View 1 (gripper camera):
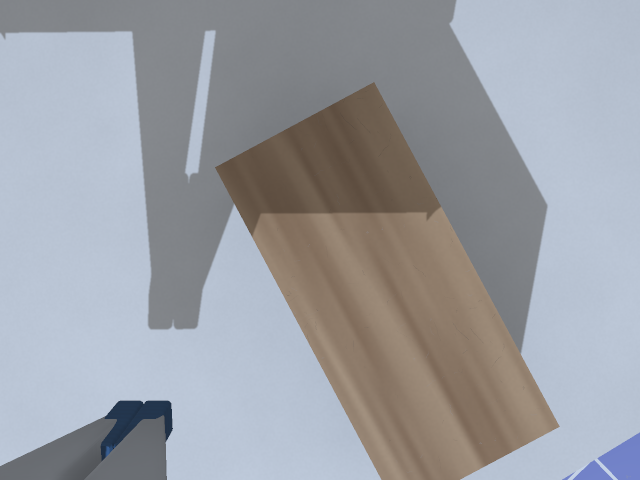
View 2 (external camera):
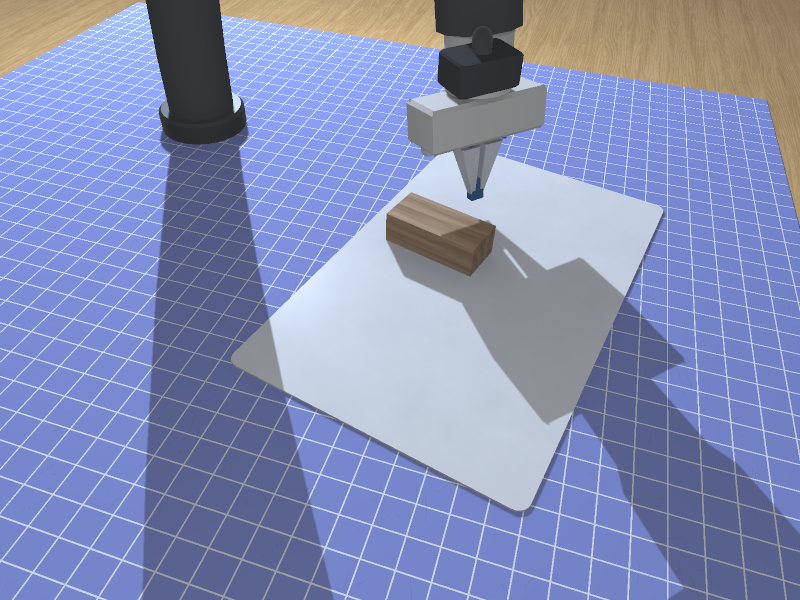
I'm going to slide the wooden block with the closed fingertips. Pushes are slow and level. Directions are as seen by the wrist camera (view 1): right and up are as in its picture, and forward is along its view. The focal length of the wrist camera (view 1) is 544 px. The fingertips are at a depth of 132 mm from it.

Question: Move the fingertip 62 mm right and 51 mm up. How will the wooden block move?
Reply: It slides, and turns clockwise by about 45° (seen from above).
